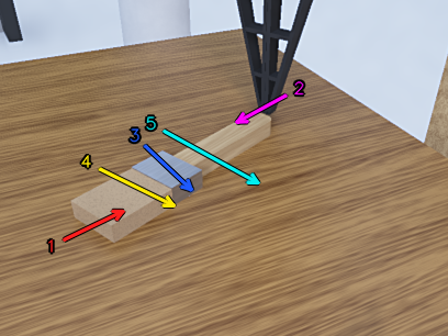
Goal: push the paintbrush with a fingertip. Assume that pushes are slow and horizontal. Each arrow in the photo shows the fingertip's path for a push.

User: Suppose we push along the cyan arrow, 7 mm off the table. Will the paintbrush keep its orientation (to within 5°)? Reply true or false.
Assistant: false
